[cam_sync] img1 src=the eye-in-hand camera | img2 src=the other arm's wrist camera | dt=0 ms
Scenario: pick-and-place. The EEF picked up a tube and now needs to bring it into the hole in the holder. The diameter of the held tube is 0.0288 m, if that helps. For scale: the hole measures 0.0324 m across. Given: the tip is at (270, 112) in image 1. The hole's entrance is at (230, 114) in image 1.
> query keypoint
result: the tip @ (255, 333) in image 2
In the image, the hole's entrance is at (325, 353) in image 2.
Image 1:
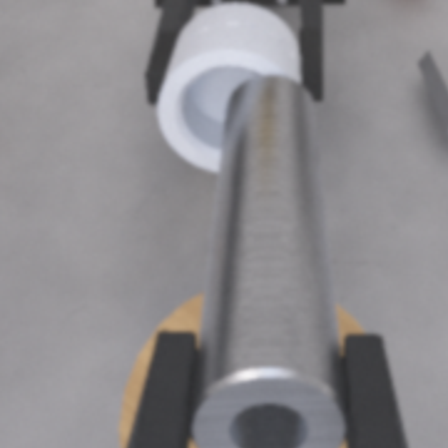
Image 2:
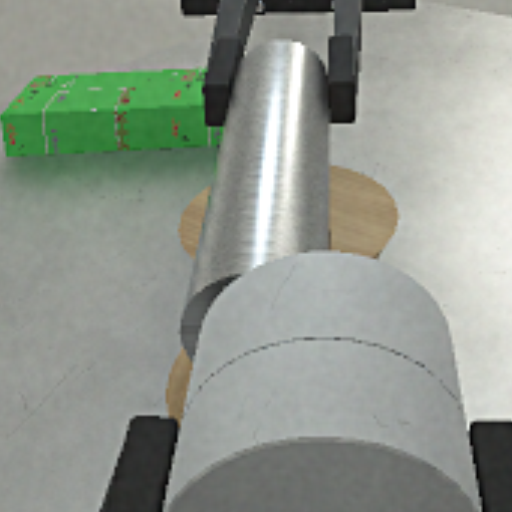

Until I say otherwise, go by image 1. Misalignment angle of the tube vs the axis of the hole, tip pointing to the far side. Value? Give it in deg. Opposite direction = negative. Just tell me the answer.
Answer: 0
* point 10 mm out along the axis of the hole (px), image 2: (325, 312)
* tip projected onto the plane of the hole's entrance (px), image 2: (254, 344)
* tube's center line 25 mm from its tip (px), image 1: (270, 163)

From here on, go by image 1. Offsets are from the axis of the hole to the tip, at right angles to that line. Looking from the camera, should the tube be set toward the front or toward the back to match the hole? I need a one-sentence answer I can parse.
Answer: It should be set toward the back.

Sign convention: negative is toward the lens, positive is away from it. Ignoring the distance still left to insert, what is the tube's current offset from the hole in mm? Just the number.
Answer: -3
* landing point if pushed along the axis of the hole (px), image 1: (270, 108)
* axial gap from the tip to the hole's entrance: 3 mm
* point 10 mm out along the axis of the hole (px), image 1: (227, 132)

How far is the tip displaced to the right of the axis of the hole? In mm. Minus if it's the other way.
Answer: 13

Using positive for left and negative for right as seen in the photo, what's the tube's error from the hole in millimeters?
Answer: -13 mm
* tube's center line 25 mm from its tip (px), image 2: (265, 243)
